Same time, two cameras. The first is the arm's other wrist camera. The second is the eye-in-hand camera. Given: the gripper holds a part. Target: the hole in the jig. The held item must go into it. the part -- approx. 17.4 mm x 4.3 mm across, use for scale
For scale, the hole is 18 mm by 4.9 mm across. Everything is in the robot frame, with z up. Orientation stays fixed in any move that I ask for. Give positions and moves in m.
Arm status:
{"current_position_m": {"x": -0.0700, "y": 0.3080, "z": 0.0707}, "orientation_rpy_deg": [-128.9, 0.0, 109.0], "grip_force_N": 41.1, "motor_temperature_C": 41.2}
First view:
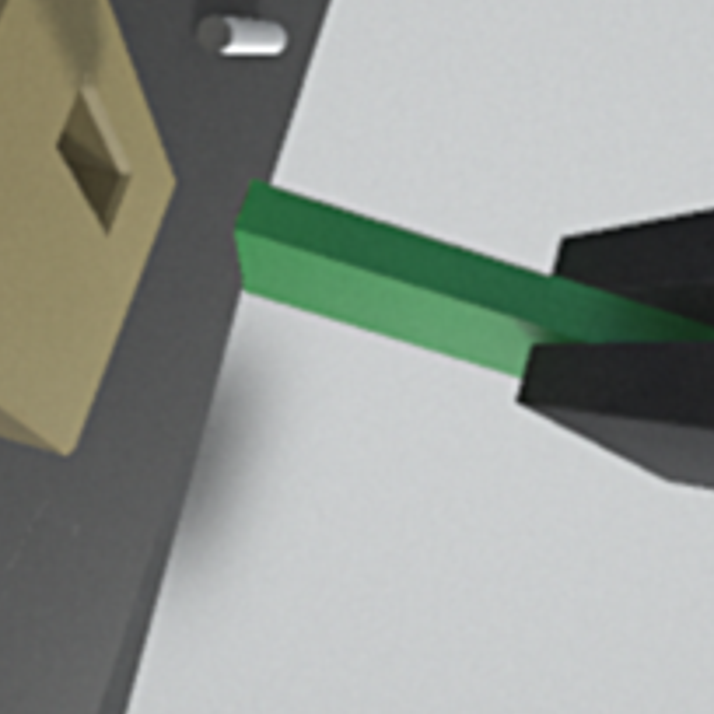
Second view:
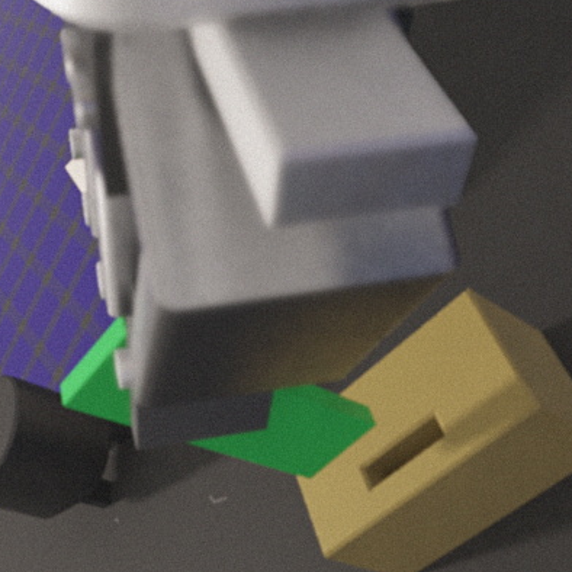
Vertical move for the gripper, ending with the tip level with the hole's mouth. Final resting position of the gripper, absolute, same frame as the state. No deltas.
{"x": -0.0700, "y": 0.3080, "z": 0.0587}

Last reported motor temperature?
41.2 C
